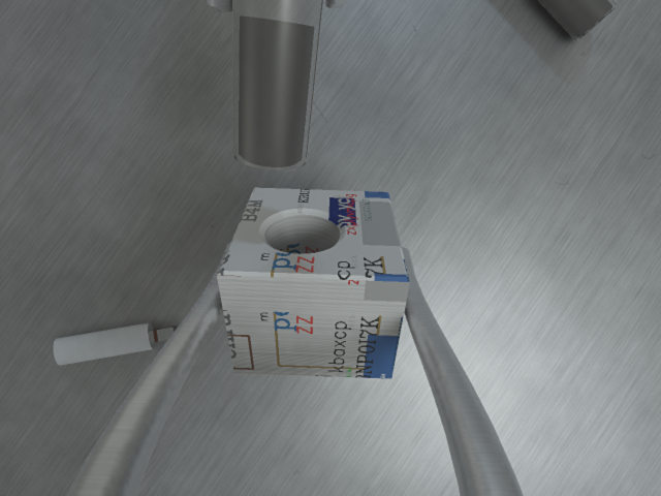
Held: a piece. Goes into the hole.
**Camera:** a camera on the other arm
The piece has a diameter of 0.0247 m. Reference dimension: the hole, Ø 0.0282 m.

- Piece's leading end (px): (270, 159)
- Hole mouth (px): (302, 229)
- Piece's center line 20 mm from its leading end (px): (273, 97)
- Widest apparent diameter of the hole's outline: 76 px
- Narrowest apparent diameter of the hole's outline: 40 px
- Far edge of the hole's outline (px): (300, 210)
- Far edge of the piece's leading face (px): (270, 149)
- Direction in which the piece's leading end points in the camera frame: [-0.13, 0.85, 0.52]
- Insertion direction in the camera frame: [-0.02, 0.83, 0.56]
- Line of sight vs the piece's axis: 70.6 degrees
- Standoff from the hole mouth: 2.6 cm
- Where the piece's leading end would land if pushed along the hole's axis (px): (274, 224)
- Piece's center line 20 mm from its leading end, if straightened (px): (266, 97)
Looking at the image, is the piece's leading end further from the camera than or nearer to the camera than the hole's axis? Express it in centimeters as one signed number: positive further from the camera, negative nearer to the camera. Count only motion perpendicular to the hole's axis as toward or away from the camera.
0.4
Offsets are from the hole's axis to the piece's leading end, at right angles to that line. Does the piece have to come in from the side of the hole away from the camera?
Yes
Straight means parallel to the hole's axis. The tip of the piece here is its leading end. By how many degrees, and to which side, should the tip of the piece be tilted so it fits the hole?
6.3° to the right
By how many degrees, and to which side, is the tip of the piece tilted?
6.3° to the left
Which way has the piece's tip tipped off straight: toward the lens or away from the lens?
Toward the lens, by 2.1°.
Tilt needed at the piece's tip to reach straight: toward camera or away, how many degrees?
Away, 2.1°
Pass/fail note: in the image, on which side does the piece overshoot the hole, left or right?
Left
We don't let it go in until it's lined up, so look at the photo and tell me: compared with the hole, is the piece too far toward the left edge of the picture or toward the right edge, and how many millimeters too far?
Toward the left edge, 10 mm
